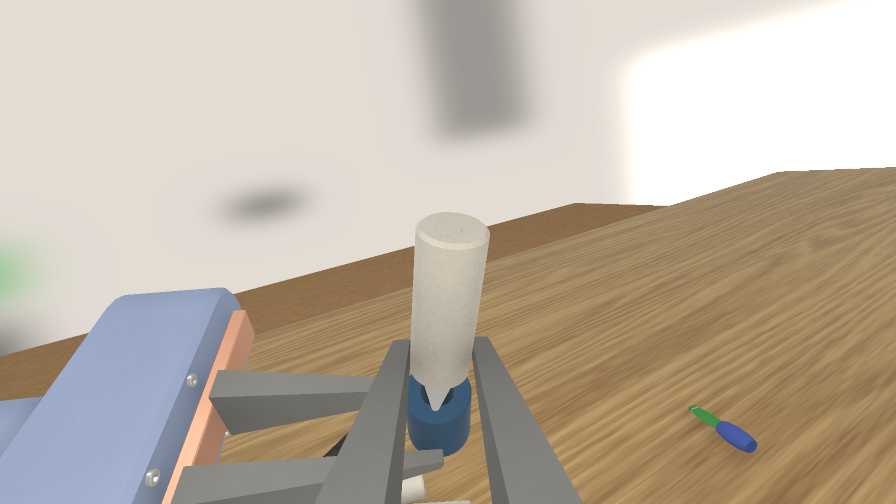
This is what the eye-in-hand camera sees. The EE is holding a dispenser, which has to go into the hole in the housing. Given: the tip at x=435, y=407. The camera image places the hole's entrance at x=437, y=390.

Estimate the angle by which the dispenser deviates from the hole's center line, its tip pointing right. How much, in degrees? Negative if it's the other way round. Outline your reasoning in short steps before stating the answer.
Tip at x=435, y=407
50 mm back along its center line: x=448, y=277
If it were straight, that would be at x=428, y=292
The difference has a component of 20.7 px right
At about 4.12 px/mm, that's 20.7 / 4.12 = 5.0 mm
Its tail end leans asin(5.0 / 50) = 6° that way, so its tip points left
Answer: -6
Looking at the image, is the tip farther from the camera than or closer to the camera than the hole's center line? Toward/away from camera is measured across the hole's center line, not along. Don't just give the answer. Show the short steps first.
Tip at x=435, y=407, hole at x=437, y=390
Gap along the axis ≈ 11.8 mm
Pushed straight in, it lands at x=436, y=427
Its miss has a component of 36.3 px closer to the camera
Scale that way ≈ 2.68 px/mm
Offset = 36.3 / 2.68 = 13.5 mm
Answer: Closer
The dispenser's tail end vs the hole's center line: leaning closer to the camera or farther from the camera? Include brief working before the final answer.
If it were straight, the dispenser would be seen about 31° from end-on
It's seen about 38° from end-on
Its tail end leans 38 - 31 = 7° farther from the camera, so its tip points closer to the camera
Answer: Farther
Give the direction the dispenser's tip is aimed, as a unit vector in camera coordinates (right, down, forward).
[-0.08, 0.85, 0.52]
